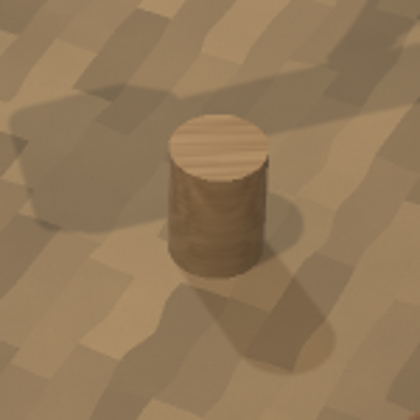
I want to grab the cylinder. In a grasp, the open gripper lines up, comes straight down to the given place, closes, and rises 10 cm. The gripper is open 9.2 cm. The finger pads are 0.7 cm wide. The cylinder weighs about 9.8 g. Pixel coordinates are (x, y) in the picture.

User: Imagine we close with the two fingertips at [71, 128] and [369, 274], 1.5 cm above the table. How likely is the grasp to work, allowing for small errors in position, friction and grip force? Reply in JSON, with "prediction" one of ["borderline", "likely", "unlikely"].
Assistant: {"prediction": "likely"}
